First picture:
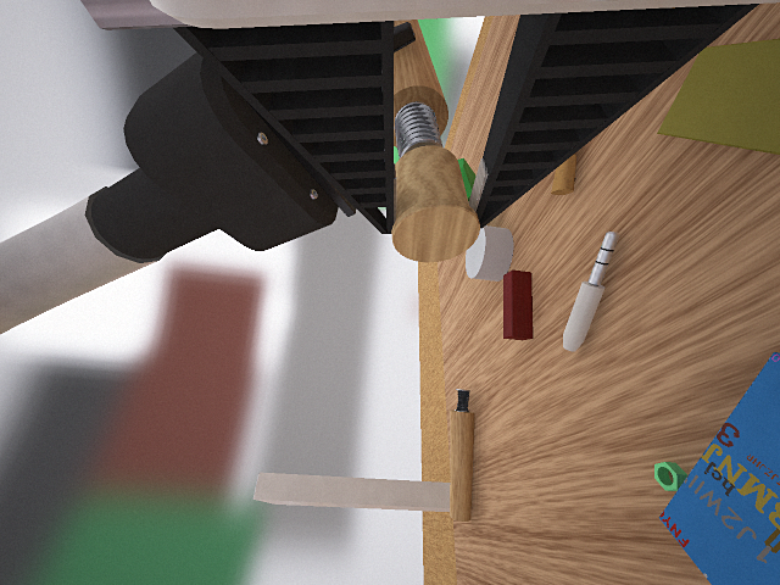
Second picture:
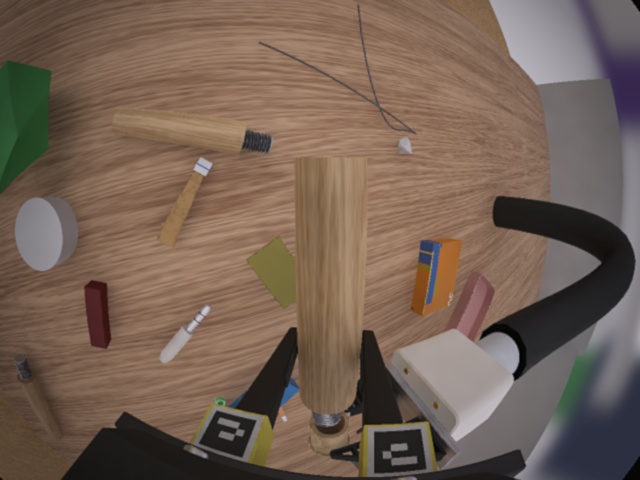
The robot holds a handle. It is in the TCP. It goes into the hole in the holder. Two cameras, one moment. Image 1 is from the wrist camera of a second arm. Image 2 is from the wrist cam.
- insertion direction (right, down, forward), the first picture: [0.06, 0.86, -0.50]
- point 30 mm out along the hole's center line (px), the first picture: (416, 119)
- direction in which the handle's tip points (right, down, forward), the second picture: [0.02, 0.95, 0.31]
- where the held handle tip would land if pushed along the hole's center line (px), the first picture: (425, 179)
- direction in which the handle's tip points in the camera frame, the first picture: [0.08, 0.86, -0.50]
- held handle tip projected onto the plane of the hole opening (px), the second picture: (326, 422)
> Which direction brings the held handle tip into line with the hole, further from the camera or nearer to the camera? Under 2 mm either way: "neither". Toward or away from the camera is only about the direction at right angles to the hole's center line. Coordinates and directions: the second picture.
neither
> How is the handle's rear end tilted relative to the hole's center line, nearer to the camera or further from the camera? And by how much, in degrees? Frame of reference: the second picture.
1.0° nearer
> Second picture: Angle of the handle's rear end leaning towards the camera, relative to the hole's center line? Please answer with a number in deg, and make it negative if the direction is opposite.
1.0
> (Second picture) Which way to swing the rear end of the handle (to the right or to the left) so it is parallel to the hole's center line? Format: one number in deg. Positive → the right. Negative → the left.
-0.7
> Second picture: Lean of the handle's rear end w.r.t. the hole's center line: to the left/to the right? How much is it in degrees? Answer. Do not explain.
0.7° right
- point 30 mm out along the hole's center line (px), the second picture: (330, 392)
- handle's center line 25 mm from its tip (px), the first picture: (413, 117)
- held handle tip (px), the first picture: (422, 160)
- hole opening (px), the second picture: (329, 422)
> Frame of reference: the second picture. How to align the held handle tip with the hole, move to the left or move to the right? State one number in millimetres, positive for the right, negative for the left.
1.7
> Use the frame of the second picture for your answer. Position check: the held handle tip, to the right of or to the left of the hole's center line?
left
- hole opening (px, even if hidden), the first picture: (425, 174)
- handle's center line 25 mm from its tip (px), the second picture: (327, 388)
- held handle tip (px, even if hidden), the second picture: (326, 415)
